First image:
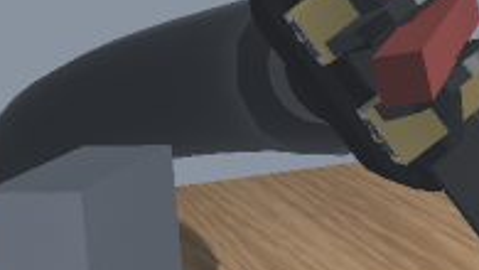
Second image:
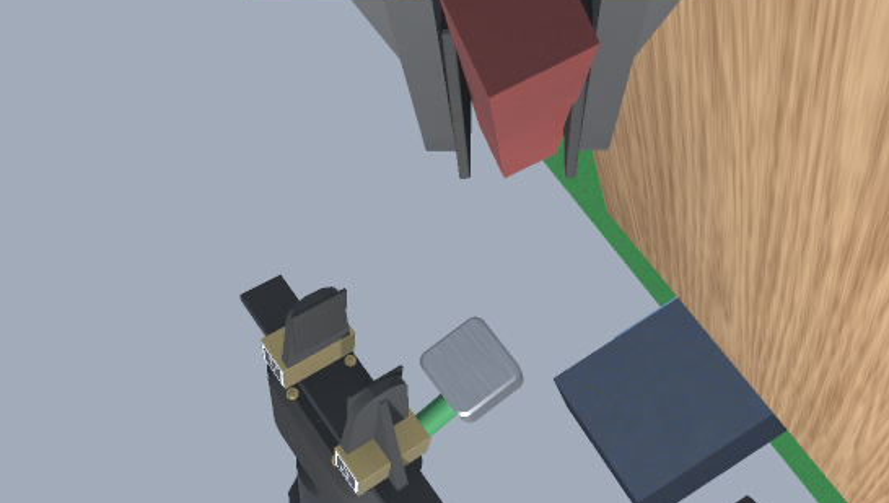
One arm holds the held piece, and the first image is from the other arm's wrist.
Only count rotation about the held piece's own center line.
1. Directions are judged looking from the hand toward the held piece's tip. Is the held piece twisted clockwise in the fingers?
No
